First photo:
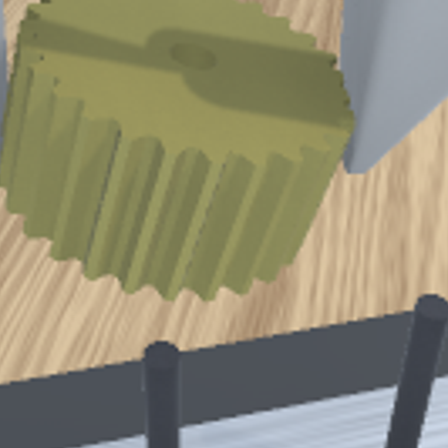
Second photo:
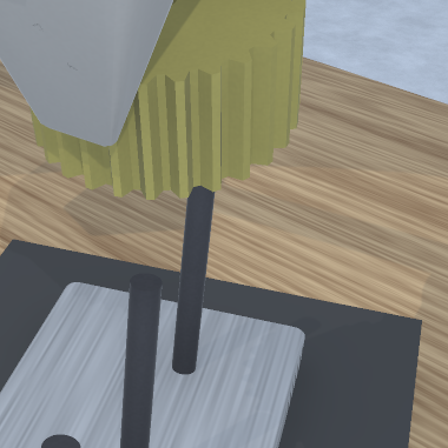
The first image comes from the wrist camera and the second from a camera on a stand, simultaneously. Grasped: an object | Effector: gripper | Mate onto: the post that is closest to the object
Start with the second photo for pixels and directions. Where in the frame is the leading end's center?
[163, 111]
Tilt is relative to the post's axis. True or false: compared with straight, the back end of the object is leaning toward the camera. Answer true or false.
true
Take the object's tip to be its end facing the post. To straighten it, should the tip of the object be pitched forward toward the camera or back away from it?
The tip should be pitched forward toward the camera.
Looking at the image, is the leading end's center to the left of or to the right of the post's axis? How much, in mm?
right, 1.0 mm
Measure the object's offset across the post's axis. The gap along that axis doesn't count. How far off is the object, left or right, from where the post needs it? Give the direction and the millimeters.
1.0 mm right
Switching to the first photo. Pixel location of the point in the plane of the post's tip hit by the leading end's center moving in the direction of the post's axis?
[158, 351]
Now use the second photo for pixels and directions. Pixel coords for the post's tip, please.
[146, 282]
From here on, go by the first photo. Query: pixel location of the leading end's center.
[154, 185]
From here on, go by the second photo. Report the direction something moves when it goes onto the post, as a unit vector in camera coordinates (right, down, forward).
[0.01, 0.83, 0.55]
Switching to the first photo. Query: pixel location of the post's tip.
[161, 354]
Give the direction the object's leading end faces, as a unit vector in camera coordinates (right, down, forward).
[-0.24, 0.80, 0.56]
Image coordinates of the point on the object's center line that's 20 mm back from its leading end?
[187, 77]
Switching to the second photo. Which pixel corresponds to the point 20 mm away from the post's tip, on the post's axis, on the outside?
[152, 196]
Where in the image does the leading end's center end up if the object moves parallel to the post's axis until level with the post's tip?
[151, 281]
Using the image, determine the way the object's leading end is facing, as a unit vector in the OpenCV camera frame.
[0.14, 0.69, 0.71]
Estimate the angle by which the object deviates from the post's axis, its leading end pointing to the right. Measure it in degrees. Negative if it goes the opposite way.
+6
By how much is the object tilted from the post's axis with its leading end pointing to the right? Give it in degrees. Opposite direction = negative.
+6
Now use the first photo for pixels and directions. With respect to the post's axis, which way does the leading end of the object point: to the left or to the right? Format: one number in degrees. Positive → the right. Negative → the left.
-14
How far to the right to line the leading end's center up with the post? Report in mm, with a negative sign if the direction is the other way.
+0.6
